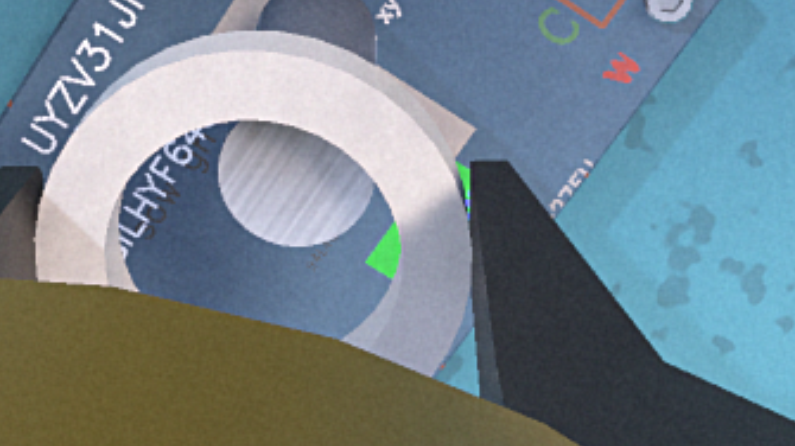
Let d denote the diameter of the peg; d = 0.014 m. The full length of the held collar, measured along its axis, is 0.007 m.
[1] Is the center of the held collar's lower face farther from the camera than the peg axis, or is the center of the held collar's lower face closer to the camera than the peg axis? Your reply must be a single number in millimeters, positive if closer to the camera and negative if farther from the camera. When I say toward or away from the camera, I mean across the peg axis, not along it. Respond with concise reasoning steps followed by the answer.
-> Leading end at (260, 231), peg at (296, 174)
Gap along the axis ≈ 1.5 mm
Pushed straight on, it lands at (261, 225)
Its miss has a component of 56.2 px farther from the camera
Scale that way ≈ 10.43 px/mm
Offset = 56.2 / 10.43 = 5.4 mm
=> -5.4
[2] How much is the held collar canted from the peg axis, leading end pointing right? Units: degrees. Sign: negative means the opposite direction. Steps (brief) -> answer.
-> Leading end at (260, 231)
10 mm back along its center line: (249, 275)
If it were straight, that would be at (252, 277)
The difference has a component of 2.4 px left
At about 12.06 px/mm, that's 2.4 / 12.06 = 0.2 mm
Its back end leans asin(0.2 / 10) = 1° that way, so its leading end points right
=> 1
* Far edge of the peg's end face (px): (284, 245)
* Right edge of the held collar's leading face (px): (465, 265)
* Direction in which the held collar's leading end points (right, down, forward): [0.02, -0.30, 0.96]
